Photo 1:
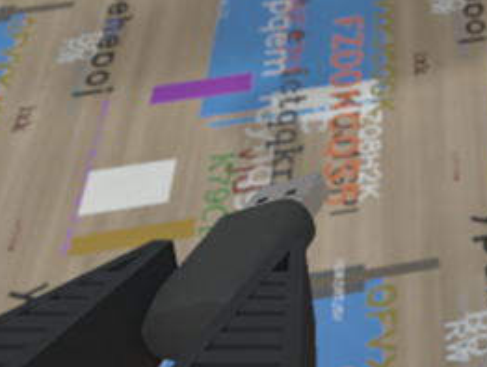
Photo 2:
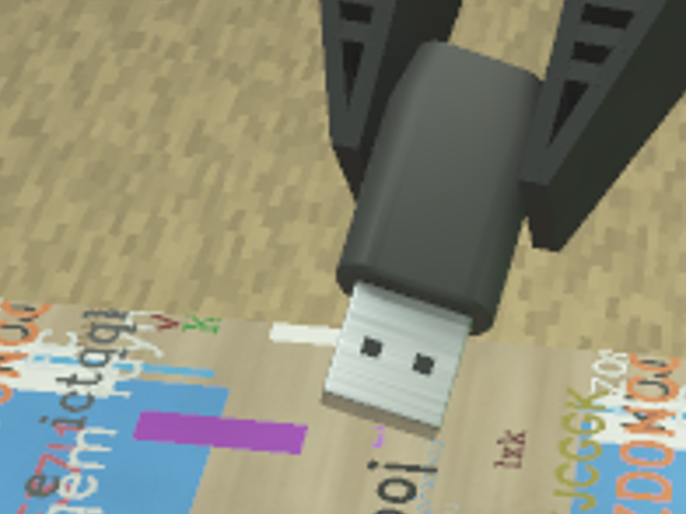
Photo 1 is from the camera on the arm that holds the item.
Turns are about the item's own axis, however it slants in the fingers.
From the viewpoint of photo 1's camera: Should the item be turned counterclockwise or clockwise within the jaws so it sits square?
Clockwise

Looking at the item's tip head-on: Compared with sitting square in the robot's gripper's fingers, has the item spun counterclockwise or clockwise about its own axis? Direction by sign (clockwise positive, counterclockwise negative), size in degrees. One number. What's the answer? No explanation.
+17

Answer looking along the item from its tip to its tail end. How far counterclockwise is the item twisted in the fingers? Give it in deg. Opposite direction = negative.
-17

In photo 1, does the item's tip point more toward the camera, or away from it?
Away
